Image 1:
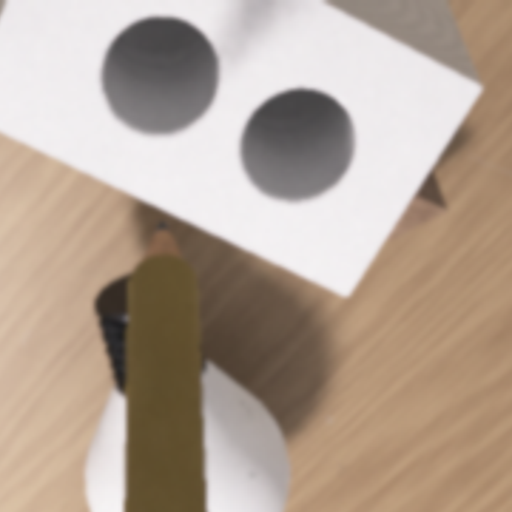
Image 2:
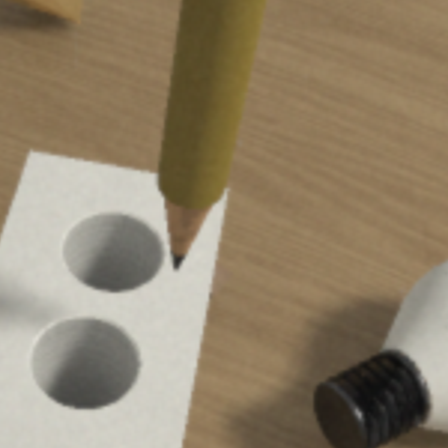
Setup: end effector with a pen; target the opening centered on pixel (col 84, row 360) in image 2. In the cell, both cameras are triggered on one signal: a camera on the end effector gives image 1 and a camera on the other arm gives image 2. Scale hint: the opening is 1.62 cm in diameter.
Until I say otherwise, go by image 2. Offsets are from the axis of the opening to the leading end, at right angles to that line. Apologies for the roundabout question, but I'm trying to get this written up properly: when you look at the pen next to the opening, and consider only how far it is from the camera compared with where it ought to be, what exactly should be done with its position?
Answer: Move it closer to the camera
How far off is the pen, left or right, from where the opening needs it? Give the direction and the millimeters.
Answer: 11 mm right
